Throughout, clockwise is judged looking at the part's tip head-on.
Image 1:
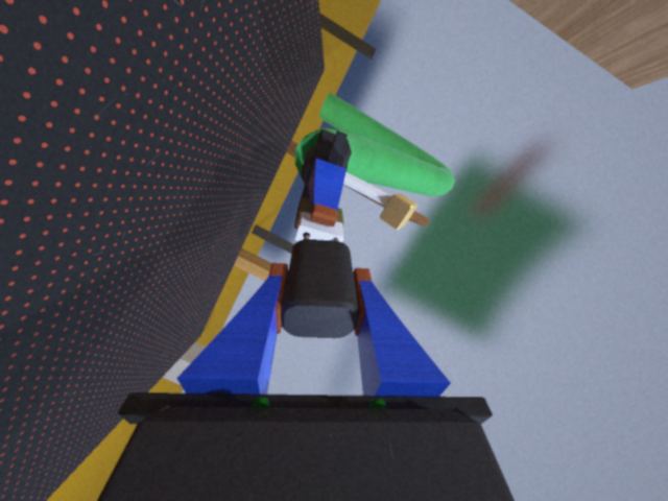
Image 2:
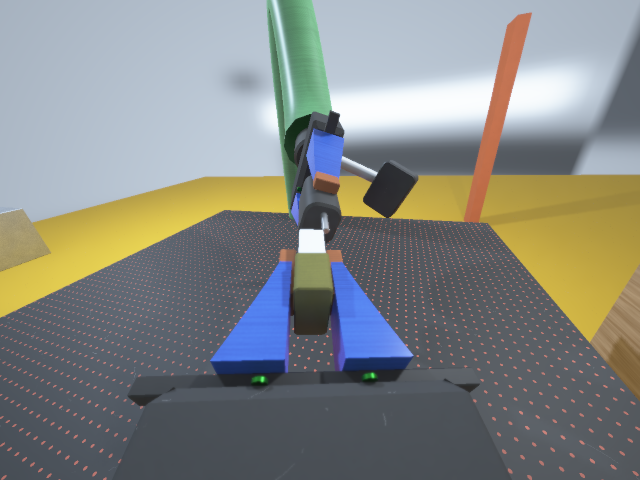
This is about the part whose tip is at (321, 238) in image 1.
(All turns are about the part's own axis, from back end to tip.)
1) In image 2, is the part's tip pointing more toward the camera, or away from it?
toward
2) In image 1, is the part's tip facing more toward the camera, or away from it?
away
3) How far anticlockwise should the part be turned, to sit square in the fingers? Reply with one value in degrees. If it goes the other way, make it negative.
0
